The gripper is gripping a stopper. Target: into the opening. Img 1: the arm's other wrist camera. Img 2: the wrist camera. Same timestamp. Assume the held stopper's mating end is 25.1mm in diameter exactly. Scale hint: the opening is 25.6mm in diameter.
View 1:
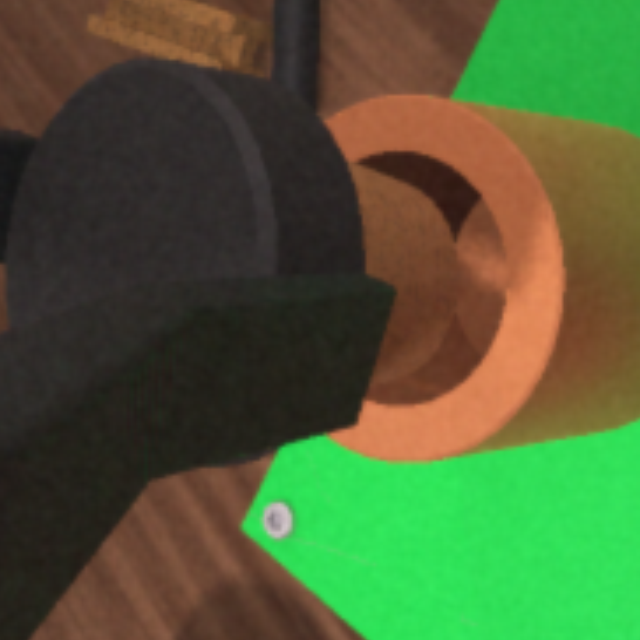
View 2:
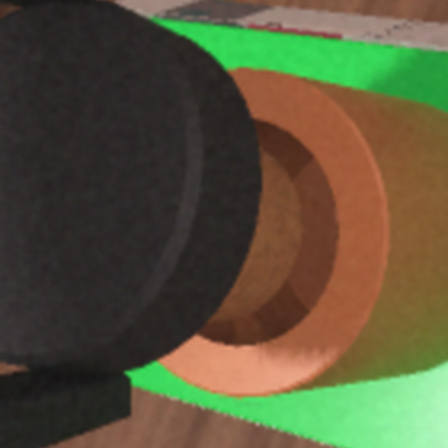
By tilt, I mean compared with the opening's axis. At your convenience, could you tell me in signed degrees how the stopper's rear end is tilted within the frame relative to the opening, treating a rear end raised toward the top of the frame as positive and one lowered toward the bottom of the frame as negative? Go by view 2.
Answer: +7.9°
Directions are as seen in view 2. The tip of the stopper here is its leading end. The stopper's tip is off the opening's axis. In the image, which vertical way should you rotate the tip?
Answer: Up
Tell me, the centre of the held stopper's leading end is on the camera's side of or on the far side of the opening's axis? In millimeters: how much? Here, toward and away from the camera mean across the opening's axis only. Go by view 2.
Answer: 0 mm
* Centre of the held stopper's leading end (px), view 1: (378, 280)
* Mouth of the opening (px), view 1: (394, 278)
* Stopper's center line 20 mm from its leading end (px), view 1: (233, 270)
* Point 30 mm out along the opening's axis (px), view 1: (201, 279)
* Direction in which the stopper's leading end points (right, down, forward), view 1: [0.73, 0.07, 0.68]
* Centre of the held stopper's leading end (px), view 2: (221, 231)
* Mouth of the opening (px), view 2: (235, 231)
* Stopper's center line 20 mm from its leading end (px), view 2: (118, 199)
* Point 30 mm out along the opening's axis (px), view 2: (72, 226)
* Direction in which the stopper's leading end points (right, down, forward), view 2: [0.58, 0.19, 0.79]
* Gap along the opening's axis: 3 mm
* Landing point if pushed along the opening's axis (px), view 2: (234, 231)
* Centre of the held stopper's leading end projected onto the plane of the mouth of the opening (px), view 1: (393, 280)
